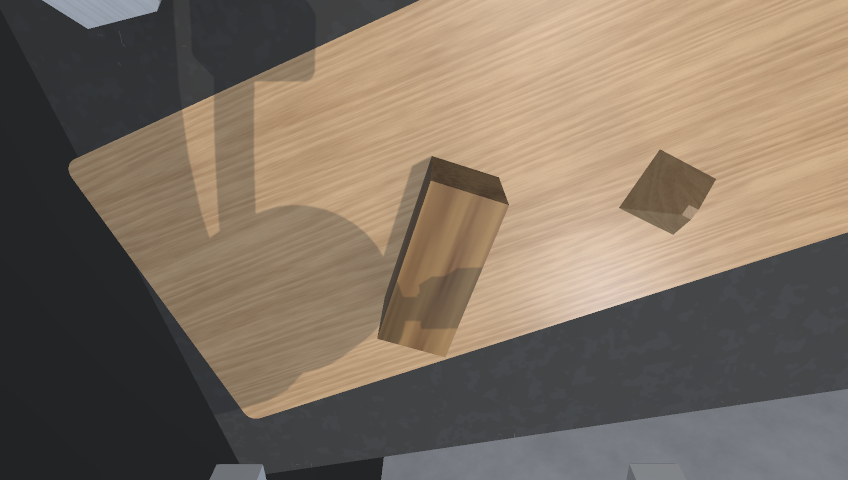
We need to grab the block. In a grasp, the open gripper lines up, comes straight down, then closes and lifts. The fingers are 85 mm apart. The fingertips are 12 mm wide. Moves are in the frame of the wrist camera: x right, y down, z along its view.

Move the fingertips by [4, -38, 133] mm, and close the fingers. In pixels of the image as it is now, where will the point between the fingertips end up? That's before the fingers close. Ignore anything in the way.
[441, 277]

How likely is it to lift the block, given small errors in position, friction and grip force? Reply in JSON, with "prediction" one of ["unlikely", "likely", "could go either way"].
{"prediction": "unlikely"}
